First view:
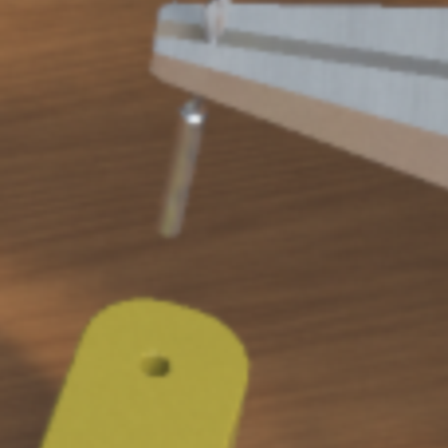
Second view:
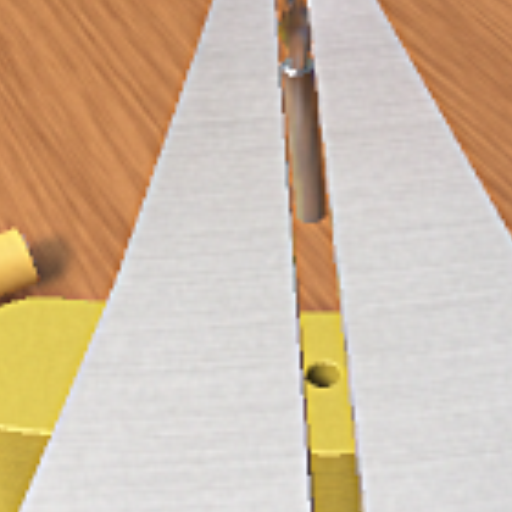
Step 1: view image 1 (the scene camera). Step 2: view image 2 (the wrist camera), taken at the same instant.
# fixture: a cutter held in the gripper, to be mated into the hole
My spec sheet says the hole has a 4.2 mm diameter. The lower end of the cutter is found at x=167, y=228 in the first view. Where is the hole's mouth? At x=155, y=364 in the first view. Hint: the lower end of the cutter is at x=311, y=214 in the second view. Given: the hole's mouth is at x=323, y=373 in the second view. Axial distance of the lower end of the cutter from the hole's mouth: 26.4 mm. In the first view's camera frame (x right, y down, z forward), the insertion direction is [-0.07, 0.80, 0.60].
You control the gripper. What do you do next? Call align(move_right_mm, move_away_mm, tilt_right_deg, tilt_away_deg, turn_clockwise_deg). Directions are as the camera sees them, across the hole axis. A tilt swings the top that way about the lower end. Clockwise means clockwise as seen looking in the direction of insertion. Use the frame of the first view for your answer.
align(1.4, 0.4, -2, 2, 0)
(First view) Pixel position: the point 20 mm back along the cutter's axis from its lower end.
x=190, y=123
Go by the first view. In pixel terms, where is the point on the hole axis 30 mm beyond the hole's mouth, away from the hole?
x=181, y=208
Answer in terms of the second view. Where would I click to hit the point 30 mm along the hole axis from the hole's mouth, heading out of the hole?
x=314, y=199
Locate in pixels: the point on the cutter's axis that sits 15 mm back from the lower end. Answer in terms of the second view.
x=302, y=116
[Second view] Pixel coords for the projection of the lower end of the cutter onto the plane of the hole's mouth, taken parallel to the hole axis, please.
x=319, y=365
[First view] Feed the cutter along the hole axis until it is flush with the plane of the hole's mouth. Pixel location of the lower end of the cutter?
x=144, y=364
